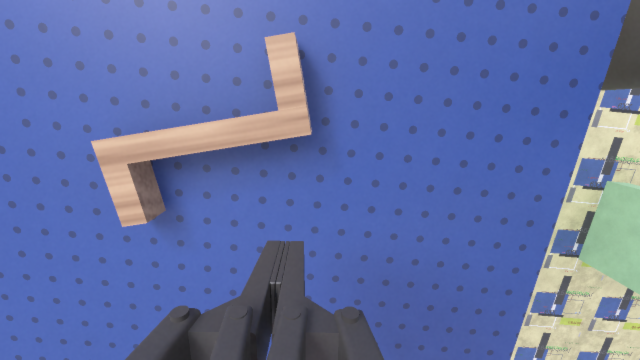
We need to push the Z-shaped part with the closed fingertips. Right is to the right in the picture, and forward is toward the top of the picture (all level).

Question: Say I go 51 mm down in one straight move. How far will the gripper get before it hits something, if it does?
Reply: All the way
